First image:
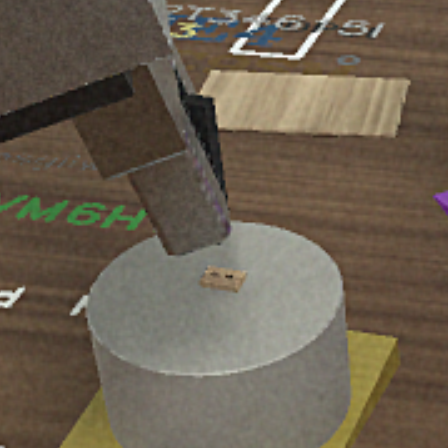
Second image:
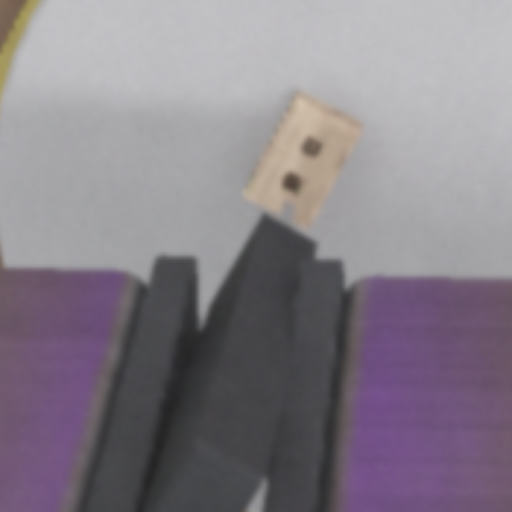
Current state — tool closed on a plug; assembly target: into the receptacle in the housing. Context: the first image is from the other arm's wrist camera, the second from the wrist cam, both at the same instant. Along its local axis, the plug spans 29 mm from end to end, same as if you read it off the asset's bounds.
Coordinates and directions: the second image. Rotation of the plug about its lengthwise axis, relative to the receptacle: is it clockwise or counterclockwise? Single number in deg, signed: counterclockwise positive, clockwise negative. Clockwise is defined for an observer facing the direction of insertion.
-2

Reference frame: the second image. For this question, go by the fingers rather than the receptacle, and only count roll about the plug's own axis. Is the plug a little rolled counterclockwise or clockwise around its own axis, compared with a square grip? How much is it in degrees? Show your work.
Across its tip, its midline runs from [271, 223] to [282, 229]
Square in the fingers, that would run from [270, 226] to [283, 226]
So it's rolled about 29° clockwise
Answer: 29° clockwise

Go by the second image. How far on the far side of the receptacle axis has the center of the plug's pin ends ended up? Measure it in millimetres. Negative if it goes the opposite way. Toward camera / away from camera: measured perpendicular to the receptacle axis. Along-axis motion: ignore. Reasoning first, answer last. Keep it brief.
The second image: tip at [277, 226], receptacle at [301, 166]
The first image: tip at [212, 242], receptacle at [222, 274]
Let g be the gap along the axis, d the offset away from the second image's camera, and s the offset to the right in the second image
s ≈ -0.5 mm
In the second image it looks 3.6 mm out along the axis: 0.4 g + 0.92 d = 3.6
In the first image it looks 5.8 mm out along the axis: 0.81 g + 0.13 d - 0.56 s = 5.8
Solving: g = 6.7 mm, d = 1.0 mm
Answer: 1.0
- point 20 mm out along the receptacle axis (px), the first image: [208, 180]
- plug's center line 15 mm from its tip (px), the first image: [202, 170]
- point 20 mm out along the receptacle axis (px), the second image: [259, 324]
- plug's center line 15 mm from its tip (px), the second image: [241, 356]
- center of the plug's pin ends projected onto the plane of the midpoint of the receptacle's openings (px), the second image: [290, 179]
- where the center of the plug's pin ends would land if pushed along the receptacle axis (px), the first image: [217, 273]

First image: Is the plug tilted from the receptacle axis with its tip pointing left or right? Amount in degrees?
0°
